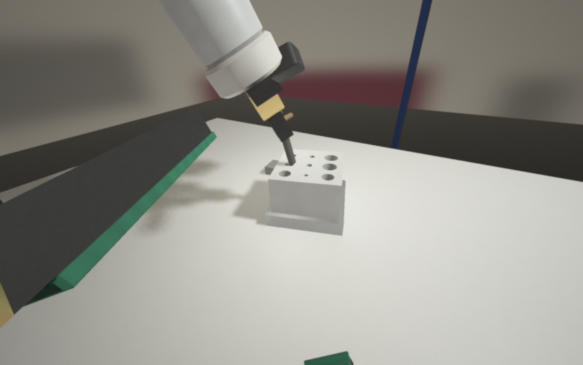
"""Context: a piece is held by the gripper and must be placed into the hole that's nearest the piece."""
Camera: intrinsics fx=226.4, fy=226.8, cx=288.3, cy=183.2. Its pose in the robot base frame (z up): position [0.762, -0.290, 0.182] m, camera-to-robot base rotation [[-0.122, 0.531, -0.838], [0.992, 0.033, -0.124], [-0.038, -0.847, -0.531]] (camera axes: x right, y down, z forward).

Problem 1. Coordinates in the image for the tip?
[292, 162]

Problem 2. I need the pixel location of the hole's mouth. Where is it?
[289, 163]

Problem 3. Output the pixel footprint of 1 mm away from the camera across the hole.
0.4

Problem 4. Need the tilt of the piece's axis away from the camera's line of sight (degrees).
60 deg

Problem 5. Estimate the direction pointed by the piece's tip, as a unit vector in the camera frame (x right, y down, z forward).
[0.25, 0.78, 0.57]

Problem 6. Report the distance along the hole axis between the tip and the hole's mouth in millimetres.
2.8 mm

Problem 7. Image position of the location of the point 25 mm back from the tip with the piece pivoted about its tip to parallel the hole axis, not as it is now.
[291, 142]

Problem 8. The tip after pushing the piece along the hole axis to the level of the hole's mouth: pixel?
[292, 164]

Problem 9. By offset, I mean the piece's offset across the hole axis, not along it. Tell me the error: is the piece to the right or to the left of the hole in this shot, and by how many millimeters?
To the right, 3.3 millimeters

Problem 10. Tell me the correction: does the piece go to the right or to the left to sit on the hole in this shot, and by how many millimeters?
To the left, 3.3 millimeters

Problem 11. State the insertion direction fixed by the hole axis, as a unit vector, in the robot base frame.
[0.00, 0.00, -1.00]

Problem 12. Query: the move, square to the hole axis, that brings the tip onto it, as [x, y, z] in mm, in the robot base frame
[-1.9, -3.6, 0.0]

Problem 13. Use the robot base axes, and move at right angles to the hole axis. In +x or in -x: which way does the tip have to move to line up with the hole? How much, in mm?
Hard to tell from this view: probably between 4.0 mm -x and 7.0 mm +x. A closer look or another angle would help.

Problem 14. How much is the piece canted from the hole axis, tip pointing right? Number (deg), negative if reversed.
13

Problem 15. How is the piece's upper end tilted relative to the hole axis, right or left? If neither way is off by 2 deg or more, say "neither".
Left

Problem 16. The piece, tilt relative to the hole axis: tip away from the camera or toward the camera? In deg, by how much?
Away, 4 deg

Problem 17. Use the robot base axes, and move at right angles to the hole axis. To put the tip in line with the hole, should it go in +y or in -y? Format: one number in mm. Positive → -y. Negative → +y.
3.6

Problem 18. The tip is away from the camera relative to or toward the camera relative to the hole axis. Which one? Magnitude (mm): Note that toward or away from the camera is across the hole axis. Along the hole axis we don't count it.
Unclear from this view: probably between 10.0 mm toward and 1.0 mm away. I'd look again from closer, or from another side.
